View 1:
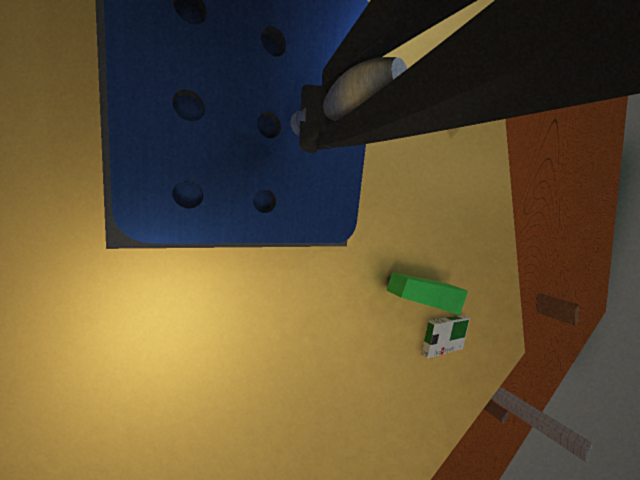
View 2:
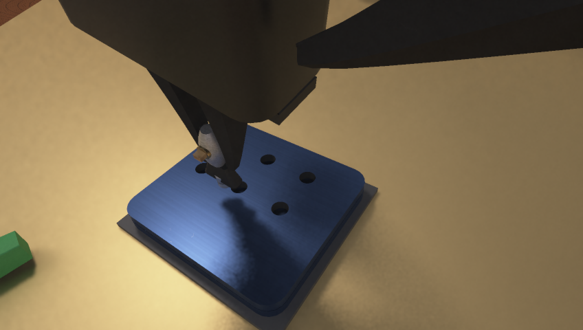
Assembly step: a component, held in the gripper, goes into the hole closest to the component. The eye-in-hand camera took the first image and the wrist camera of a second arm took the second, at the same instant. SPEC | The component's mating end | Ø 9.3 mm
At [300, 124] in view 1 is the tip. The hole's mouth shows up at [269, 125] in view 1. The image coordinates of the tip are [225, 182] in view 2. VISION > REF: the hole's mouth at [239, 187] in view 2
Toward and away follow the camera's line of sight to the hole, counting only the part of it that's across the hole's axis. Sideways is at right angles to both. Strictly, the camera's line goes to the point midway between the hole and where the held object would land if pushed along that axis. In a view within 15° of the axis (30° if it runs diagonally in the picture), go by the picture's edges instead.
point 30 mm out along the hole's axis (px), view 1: [298, 104]
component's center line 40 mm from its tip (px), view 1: [379, 83]
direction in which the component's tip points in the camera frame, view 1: [-0.60, -0.09, 0.79]
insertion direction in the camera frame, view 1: [-0.48, -0.18, 0.86]
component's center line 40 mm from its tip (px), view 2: [210, 137]
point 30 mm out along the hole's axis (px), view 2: [231, 151]
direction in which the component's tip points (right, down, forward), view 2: [0.04, 0.60, 0.80]
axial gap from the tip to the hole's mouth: 12 mm
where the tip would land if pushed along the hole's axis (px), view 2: [229, 195]
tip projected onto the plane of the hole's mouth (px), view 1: [288, 131]
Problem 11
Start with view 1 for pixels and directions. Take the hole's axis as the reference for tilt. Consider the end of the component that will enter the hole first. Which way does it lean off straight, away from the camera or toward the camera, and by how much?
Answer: Toward the camera, 9°
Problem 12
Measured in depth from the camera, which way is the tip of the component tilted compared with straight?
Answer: Toward the camera
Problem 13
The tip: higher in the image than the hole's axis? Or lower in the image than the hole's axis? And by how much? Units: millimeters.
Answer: lower, 6 mm
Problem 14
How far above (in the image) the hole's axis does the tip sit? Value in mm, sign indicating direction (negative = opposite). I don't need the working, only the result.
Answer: -6
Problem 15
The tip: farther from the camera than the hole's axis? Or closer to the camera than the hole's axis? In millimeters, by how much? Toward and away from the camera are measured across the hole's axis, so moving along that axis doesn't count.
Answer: farther, 7 mm
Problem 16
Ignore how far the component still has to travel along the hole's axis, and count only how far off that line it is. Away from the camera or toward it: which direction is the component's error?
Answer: Away from the camera.
